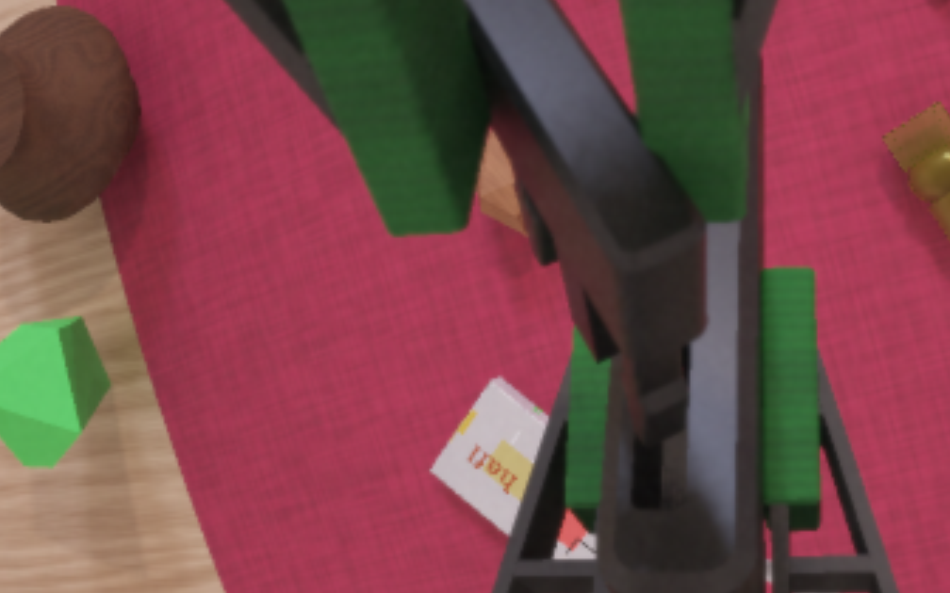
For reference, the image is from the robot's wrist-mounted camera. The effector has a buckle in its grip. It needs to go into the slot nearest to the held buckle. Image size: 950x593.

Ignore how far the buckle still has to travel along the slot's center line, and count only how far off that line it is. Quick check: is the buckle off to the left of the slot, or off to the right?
It's off to the left.

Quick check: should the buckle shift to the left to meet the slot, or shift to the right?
It should shift to the right.

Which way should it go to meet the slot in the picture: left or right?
Right

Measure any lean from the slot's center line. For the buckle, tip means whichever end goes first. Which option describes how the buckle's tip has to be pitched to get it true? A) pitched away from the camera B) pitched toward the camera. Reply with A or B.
B

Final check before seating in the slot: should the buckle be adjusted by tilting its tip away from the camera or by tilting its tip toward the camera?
It should be adjusted by tilting its tip 6° toward the camera.

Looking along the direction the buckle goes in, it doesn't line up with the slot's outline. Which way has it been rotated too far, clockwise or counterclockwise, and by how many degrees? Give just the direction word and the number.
counterclockwise 30

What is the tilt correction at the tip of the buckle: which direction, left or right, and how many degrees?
Right, 3°

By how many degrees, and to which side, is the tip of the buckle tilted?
3° to the left

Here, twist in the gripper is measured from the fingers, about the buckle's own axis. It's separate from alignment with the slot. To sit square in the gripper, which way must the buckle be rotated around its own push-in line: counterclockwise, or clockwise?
It must be rotated clockwise, by 31 degrees.
